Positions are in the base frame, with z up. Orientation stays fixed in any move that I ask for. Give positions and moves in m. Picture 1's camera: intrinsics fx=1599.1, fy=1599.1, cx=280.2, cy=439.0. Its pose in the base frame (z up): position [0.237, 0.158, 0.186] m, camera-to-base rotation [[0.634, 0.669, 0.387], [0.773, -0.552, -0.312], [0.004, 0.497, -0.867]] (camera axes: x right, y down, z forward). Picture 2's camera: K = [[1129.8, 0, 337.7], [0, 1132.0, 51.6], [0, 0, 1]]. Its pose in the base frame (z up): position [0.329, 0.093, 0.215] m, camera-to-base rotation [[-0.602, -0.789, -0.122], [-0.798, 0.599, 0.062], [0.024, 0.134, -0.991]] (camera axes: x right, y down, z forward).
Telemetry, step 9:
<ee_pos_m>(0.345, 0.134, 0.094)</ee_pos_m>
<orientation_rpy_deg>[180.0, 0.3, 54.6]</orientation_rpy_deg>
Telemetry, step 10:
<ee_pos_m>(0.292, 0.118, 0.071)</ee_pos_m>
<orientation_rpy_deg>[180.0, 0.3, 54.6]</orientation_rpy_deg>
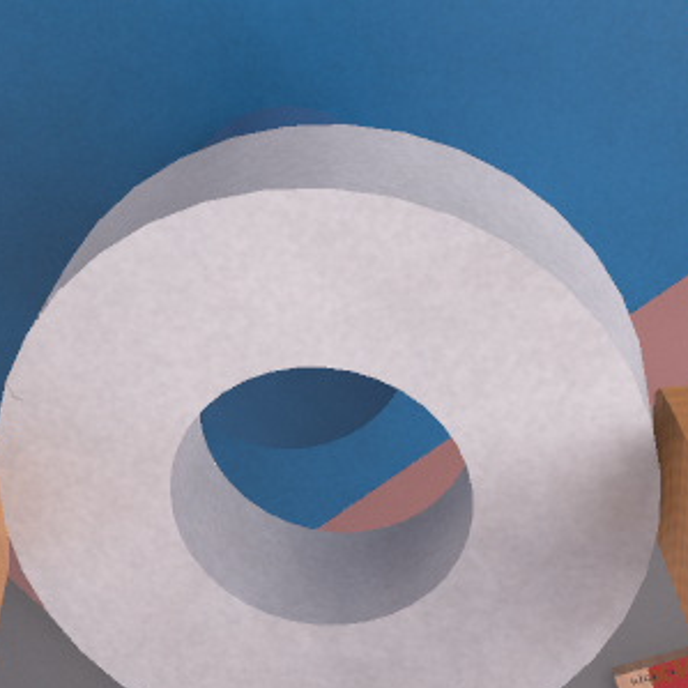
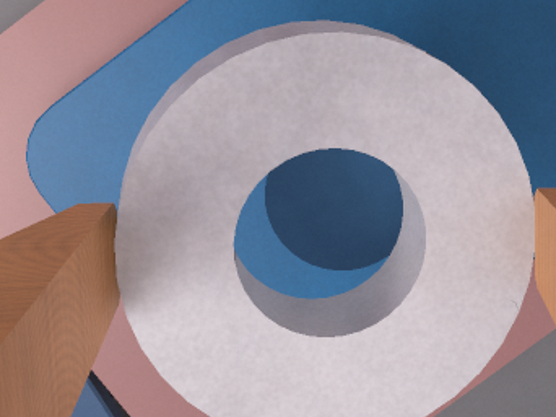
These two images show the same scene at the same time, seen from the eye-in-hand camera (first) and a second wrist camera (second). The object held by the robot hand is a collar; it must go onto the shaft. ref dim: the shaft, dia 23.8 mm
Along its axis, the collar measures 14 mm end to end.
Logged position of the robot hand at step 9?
(0.345, 0.134, 0.094)
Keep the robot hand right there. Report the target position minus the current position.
(0.000, 0.000, 0.000)
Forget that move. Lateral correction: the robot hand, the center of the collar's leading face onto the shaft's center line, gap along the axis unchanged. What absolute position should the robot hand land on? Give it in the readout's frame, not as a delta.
(0.289, 0.115, 0.071)
